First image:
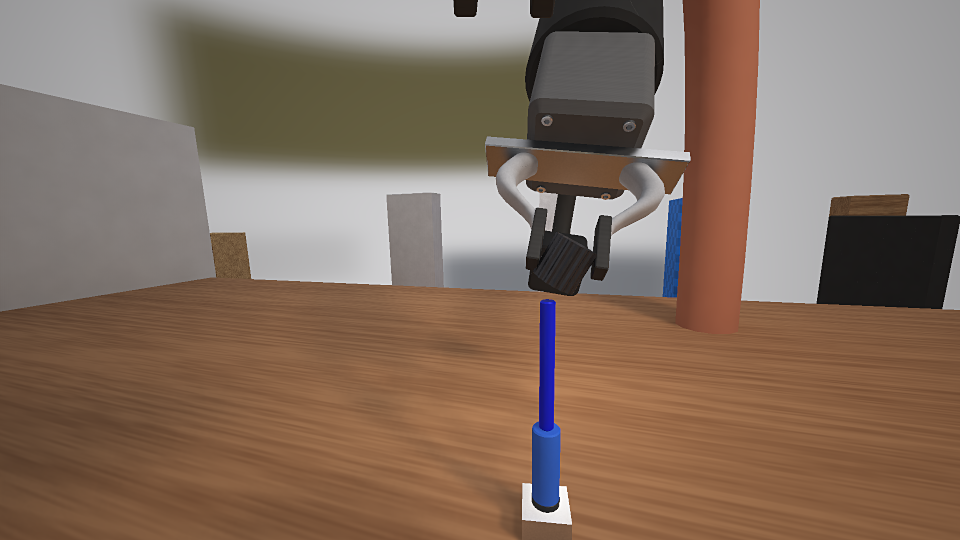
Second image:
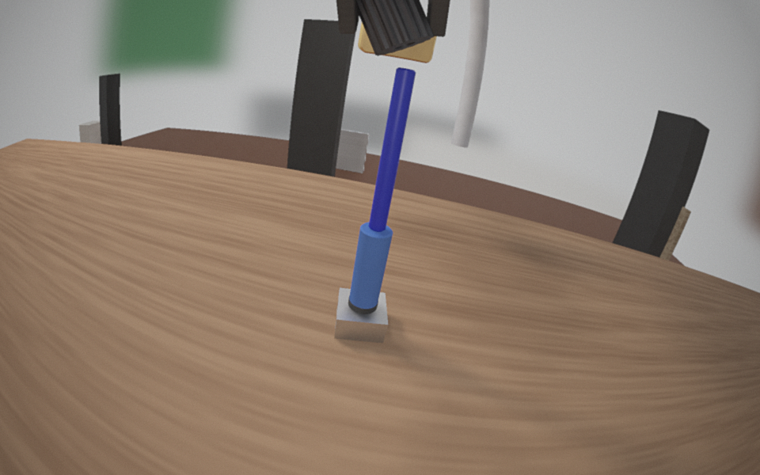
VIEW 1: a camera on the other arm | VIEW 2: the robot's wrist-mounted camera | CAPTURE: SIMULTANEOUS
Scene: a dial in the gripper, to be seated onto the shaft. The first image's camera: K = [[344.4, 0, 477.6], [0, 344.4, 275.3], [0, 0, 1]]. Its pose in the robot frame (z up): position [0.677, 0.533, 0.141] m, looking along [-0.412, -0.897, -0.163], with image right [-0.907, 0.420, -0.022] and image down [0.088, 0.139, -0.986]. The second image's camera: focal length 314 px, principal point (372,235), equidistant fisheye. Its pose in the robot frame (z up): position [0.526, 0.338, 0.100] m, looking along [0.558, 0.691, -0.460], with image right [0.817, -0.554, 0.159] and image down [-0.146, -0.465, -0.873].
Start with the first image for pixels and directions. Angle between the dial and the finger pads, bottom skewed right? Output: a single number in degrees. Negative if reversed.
-22
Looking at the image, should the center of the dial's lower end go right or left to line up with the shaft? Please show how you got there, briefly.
Bottom at (552,282), shaft at (547,300)
Gap along the axis ≈ 7.0 mm
Pushed straight on, it lands at (552,298)
Its miss has a component of 4.7 px right
Scale that way ≈ 2.44 px/mm
Offset = 4.7 / 2.44 = 1.9 mm
Answer: left
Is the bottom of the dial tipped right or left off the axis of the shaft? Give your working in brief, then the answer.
Bottom at (552,282)
10 mm back along its center line: (565,261)
If it were straight, that would be at (553,258)
The difference has a component of 12.3 px right
At about 2.48 px/mm, that's 12.3 / 2.48 = 5.0 mm
Its top leans asin(5.0 / 10) = 30° that way, so its bottom points left
Answer: left
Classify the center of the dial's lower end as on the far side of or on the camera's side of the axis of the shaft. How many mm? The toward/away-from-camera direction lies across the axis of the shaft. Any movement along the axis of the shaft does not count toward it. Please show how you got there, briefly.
Bottom at (552,282), shaft at (547,300)
Gap along the axis ≈ 7.0 mm
Pushed straight on, it lands at (552,298)
Its miss has a component of 2.1 px away from the camera
Scale that way ≈ 0.55 px/mm
Offset = 2.1 / 0.55 = 3.8 mm
Answer: far side, 3.8 mm
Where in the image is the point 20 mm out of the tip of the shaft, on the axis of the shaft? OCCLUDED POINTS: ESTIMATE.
(548,252)
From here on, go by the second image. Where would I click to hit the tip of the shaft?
(406,68)
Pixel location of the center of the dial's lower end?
(404,45)
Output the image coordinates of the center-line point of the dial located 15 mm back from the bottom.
(387,3)
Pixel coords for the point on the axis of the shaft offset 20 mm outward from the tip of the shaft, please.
(416,11)
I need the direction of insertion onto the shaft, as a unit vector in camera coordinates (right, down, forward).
[-0.16, 0.87, 0.46]
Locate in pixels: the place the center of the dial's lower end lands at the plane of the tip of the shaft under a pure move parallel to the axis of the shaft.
(401,67)
